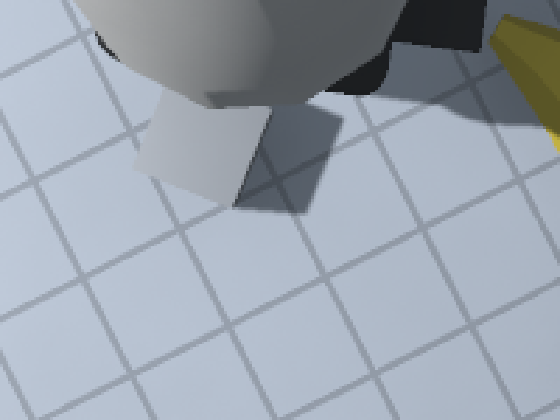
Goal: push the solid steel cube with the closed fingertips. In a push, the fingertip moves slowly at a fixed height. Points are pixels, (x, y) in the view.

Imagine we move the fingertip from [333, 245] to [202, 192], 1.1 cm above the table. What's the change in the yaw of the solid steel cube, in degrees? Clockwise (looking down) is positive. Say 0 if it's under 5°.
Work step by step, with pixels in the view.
In the view, it goes mostly left.
The center of mass is at [204, 140].
The push's line passes below the center of mass.
Pushing left, below the center of mass, turns it clockwise.
Answer: 36
